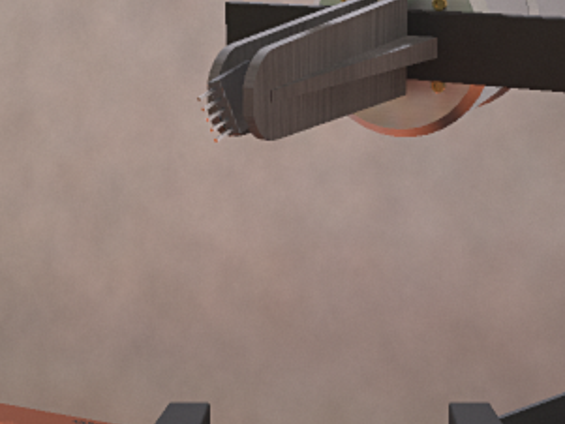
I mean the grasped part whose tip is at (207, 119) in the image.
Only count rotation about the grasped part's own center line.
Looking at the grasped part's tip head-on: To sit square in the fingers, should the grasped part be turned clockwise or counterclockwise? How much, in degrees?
19° clockwise
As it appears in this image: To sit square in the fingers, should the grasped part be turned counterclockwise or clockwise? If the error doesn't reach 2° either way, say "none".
clockwise
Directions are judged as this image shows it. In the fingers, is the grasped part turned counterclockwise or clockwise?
counterclockwise
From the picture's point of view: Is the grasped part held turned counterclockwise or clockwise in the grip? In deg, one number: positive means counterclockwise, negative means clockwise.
19
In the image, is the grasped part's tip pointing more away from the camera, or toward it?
toward
